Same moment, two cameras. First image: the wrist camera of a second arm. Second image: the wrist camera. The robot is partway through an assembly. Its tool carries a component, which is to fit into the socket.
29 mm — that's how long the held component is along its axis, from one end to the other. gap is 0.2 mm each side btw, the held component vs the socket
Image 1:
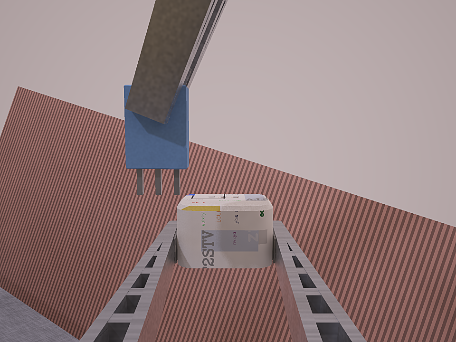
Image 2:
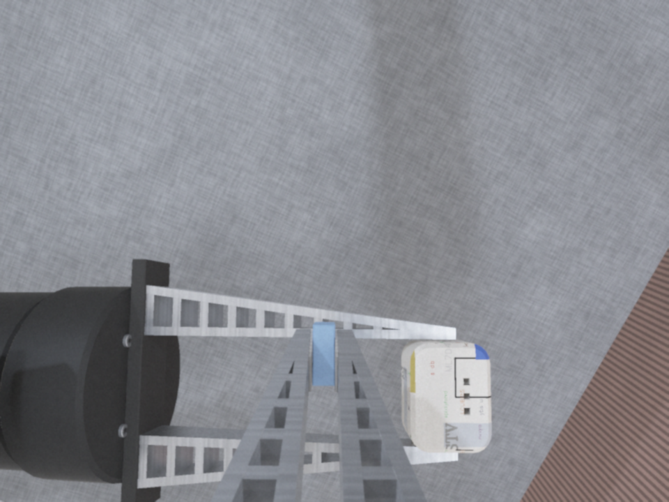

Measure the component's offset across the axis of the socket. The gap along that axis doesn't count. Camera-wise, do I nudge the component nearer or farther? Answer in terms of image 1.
farther

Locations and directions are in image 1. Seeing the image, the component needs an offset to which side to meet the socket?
The right
